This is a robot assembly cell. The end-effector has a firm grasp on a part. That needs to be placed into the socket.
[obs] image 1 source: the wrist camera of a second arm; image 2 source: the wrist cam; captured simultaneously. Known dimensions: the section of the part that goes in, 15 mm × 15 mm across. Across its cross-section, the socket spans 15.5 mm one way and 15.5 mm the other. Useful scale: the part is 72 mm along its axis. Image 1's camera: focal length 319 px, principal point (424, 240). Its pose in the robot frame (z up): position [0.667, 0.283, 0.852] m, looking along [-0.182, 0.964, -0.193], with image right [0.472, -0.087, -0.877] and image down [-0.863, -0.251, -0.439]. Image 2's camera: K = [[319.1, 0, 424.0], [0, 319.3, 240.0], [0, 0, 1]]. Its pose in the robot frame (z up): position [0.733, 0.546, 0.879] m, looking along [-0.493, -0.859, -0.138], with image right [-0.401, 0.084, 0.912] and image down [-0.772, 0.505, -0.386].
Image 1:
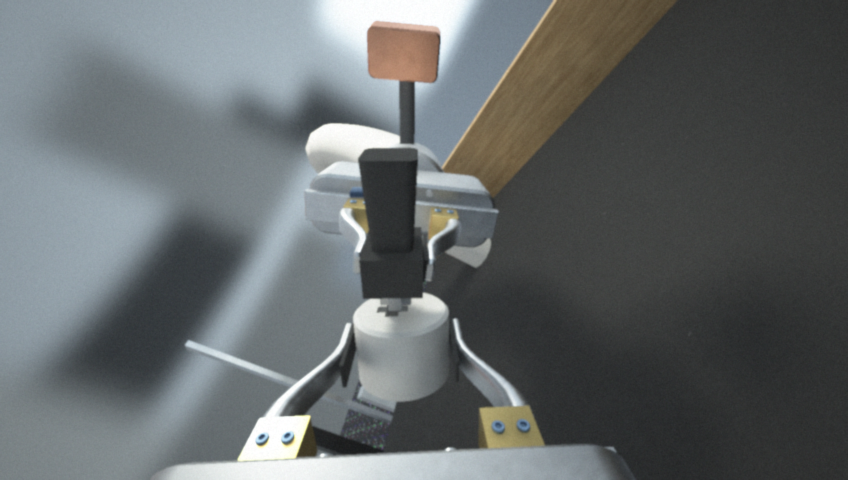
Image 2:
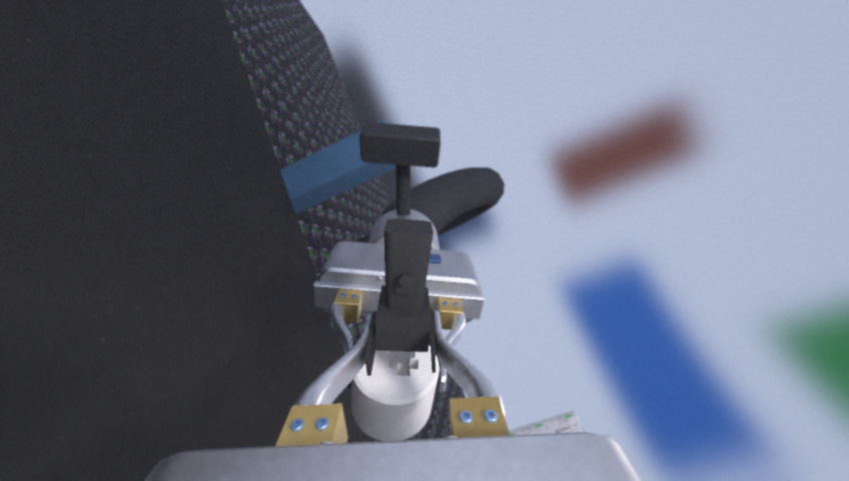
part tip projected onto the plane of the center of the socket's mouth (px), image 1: (396, 310)
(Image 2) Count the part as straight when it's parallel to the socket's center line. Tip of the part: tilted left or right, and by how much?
Right by 3°
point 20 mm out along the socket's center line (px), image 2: (407, 337)
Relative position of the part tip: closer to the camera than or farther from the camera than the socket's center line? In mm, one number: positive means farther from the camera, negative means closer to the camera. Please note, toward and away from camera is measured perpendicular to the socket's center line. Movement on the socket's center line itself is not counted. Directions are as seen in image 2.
+2
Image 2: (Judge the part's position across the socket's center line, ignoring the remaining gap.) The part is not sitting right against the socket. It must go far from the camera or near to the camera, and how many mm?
Near to the camera, by 2 mm.
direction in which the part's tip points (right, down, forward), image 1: [0.00, 0.89, 0.45]
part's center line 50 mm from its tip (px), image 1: (391, 205)
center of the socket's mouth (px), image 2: (404, 363)
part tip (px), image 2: (401, 354)
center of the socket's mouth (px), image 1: (392, 309)
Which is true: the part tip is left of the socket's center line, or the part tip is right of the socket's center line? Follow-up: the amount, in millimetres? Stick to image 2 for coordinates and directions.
left, 2 mm
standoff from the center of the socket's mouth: 5 mm
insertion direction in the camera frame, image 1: [0.04, 0.97, 0.26]
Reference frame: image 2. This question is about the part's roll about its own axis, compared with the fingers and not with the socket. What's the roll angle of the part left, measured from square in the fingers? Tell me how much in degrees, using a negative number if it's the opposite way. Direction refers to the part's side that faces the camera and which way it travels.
-1
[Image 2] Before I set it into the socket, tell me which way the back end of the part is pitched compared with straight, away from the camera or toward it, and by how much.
Away from the camera by 12°
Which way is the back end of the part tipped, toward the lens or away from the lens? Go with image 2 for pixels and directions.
Away from the lens
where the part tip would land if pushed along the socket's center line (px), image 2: (400, 360)
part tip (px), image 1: (396, 301)
